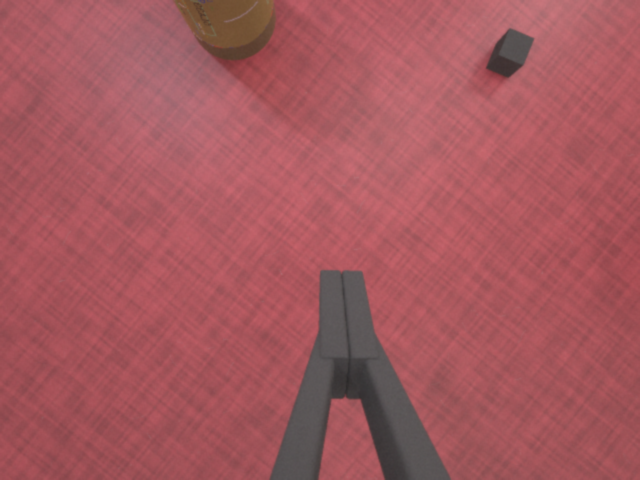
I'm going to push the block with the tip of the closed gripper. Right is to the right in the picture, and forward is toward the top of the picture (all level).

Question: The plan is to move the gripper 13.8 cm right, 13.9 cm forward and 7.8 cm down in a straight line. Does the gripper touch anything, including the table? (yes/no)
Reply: no
